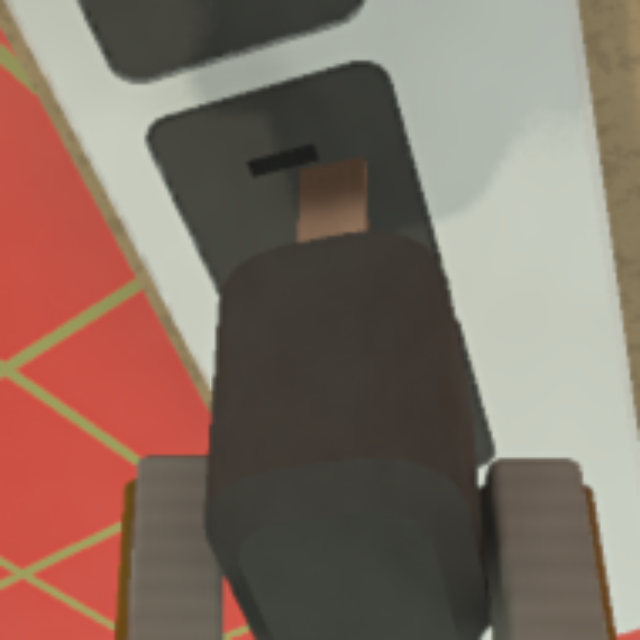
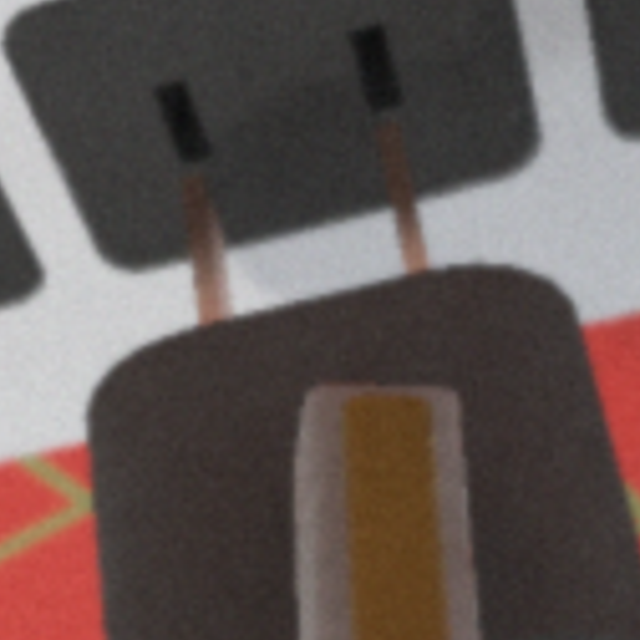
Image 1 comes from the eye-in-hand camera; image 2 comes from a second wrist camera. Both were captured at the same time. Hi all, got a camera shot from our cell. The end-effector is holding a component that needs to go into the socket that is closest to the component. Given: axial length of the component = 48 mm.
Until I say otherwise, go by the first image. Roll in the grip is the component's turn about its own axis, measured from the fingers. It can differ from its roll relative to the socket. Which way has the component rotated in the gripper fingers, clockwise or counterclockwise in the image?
Counterclockwise
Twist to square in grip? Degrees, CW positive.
+16°
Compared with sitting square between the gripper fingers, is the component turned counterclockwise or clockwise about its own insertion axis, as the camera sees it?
Counterclockwise
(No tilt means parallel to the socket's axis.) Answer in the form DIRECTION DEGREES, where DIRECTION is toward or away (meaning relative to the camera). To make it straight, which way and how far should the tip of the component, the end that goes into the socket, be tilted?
toward 3
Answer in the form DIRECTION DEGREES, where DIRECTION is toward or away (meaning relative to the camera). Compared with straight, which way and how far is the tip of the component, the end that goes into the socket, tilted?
away 3
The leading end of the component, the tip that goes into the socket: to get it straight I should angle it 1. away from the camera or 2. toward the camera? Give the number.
2
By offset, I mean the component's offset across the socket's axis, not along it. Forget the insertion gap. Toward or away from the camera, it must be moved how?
Away from the camera
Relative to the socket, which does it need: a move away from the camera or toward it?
away
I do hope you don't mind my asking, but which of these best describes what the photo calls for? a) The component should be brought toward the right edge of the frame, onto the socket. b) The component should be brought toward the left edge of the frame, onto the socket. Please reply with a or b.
b
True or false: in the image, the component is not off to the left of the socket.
True
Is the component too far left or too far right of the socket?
right
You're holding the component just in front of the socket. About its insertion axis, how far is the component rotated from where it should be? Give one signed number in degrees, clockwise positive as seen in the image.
+3°
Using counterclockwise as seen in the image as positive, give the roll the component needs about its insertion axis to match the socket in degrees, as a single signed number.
3
